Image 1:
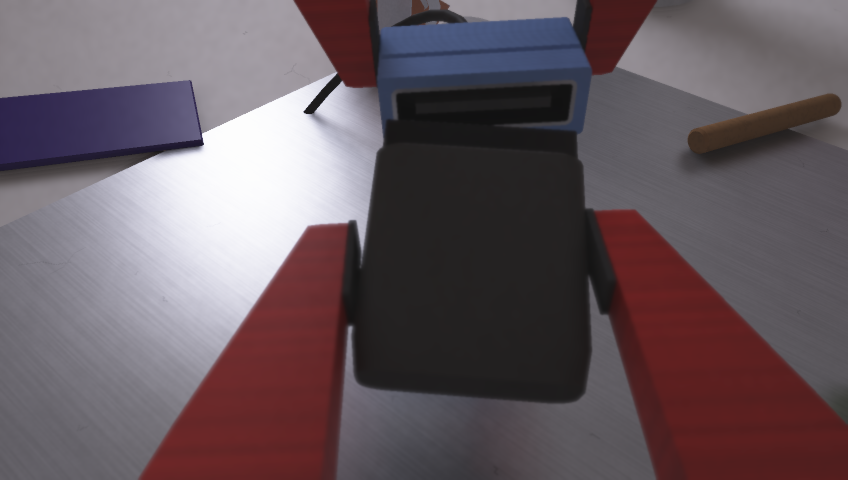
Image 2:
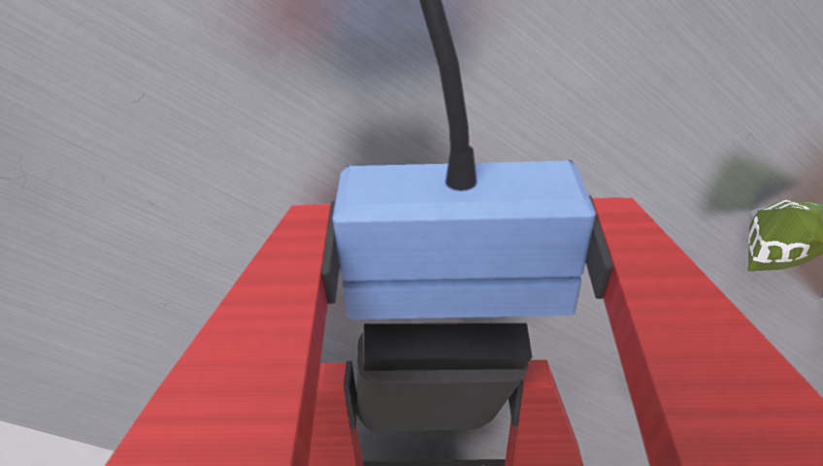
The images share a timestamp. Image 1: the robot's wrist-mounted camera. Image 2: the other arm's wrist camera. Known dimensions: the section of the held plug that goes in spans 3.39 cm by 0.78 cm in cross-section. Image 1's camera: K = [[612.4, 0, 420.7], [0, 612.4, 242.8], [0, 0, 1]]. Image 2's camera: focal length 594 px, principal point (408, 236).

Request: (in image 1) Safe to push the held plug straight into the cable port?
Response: Not yet. Tilt the held plug's tail end 9° to the right and 18° toward the viewer, pivoting on its leading end. Roll it 3° anticlockwise, as seen from its tail end. Shift the held plug 1.7 mm to the right and 2.0 mm away from the viewer. Then slide it straight in.
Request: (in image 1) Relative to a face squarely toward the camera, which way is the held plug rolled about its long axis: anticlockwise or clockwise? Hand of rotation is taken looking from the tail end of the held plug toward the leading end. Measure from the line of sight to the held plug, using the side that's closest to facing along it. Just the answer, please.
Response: Clockwise
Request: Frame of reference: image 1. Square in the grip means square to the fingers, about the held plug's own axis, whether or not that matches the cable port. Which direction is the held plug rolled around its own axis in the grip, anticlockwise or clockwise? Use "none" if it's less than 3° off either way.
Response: none
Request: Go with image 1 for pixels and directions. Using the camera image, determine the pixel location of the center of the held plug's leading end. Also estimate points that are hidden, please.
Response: (479, 137)
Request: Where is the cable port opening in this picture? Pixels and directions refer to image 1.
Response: (483, 107)
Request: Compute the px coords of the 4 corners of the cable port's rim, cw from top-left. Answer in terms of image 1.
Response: (395, 92), (573, 83), (568, 121), (398, 130)
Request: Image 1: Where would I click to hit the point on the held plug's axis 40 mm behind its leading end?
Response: (469, 348)
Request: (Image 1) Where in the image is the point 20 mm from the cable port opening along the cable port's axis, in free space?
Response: (493, 168)
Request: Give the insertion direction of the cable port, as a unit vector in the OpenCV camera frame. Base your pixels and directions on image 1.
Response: [-0.02, -0.70, 0.72]
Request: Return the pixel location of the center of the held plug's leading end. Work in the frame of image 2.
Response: (447, 340)
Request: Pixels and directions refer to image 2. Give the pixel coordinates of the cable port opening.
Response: (458, 287)
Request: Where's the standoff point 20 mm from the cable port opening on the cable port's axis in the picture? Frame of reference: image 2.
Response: (456, 356)
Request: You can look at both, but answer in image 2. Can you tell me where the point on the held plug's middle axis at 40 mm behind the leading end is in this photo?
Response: (426, 400)
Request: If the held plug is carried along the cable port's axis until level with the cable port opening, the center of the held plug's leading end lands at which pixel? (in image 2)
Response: (448, 294)
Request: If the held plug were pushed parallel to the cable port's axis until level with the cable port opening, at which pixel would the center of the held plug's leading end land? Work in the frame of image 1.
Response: (473, 100)
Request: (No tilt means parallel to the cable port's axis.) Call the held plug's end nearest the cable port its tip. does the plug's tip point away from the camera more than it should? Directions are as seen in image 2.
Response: no
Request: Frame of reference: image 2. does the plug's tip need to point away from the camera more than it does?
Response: yes
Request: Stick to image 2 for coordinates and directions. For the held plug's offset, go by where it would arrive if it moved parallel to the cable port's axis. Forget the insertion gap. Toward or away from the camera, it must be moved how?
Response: Away from the camera
